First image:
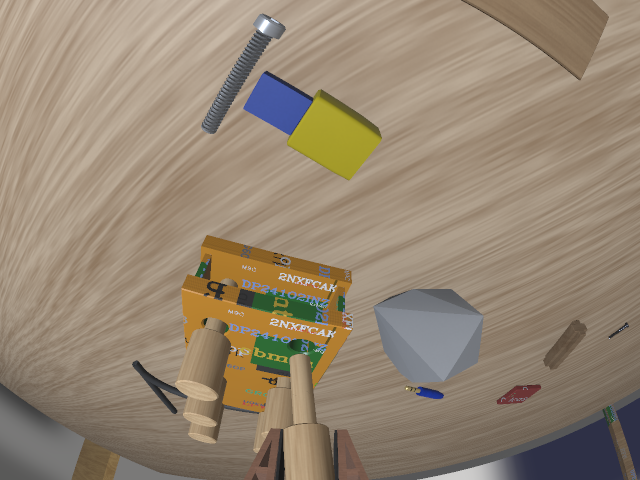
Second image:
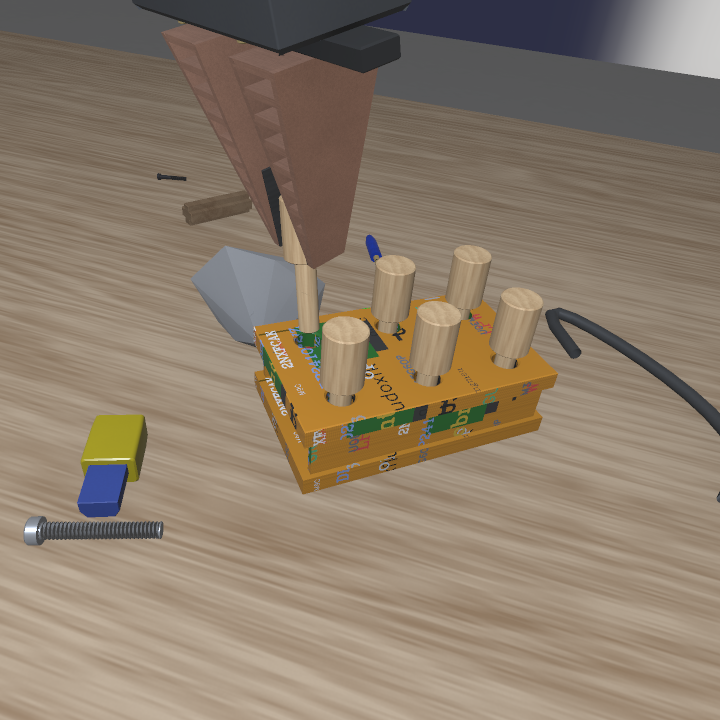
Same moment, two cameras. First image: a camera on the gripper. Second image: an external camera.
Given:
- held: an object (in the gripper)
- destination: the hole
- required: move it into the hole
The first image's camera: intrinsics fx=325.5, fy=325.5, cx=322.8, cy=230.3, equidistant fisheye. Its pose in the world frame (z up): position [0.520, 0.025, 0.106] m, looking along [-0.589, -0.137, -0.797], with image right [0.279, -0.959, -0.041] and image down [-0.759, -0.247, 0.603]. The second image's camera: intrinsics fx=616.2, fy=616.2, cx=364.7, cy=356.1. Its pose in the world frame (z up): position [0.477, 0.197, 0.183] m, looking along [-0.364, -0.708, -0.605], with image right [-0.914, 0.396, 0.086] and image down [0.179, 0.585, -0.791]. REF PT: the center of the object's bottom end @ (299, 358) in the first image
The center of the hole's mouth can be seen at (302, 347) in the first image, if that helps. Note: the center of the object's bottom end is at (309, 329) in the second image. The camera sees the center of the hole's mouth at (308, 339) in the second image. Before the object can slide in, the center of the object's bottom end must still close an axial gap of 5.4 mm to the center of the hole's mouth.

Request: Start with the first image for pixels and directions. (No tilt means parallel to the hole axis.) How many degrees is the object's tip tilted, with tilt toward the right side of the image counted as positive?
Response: -8°
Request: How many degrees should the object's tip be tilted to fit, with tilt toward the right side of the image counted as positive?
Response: 8°
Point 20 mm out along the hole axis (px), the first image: (297, 390)
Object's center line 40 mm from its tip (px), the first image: (307, 452)
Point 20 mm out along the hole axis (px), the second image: (309, 298)
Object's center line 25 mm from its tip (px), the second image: (305, 272)
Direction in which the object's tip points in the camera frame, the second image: [0.01, 0.86, 0.51]
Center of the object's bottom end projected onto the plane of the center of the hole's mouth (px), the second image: (308, 339)
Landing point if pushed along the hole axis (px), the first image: (300, 347)
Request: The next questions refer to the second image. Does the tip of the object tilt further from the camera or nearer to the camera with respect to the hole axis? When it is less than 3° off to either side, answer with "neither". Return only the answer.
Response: Nearer
